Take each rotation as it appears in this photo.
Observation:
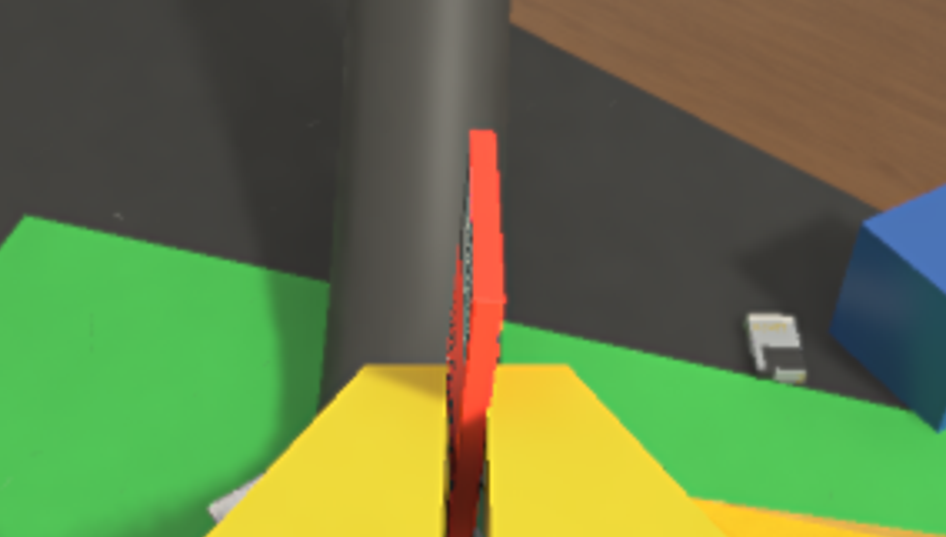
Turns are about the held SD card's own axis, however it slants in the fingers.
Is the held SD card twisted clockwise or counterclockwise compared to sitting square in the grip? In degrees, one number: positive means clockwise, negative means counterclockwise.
6
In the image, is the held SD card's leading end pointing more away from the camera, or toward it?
Away
